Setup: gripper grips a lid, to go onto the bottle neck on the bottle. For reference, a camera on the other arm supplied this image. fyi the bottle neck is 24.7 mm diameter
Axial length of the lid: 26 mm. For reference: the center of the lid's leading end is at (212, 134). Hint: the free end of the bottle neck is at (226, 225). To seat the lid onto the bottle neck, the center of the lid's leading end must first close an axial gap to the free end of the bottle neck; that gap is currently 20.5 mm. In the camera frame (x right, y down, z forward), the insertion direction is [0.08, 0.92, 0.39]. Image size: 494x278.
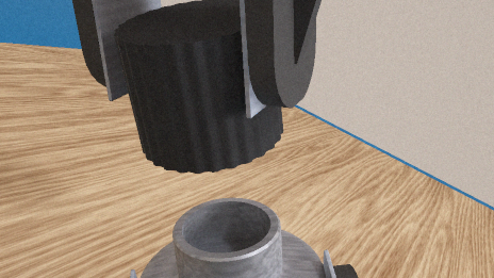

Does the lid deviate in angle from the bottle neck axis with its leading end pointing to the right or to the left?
right

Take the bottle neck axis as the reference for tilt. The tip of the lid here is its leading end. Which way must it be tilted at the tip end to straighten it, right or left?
left

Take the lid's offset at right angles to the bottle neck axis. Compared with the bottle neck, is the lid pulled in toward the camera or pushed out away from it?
Pushed out

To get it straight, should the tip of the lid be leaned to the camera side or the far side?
Lean it 4.3° to the camera side.

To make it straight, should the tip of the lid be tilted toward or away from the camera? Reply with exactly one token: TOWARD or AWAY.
TOWARD

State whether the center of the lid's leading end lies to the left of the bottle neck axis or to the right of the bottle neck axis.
left

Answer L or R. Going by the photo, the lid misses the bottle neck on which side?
L

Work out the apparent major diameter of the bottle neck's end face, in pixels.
104 px

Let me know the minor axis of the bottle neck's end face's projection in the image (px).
59 px

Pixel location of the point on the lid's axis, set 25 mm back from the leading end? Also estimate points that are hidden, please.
(194, 23)

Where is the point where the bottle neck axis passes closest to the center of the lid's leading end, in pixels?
(218, 143)

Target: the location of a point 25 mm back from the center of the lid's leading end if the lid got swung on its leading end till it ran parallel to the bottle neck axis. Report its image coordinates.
(201, 20)

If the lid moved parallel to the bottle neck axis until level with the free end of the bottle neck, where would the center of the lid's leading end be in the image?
(220, 213)
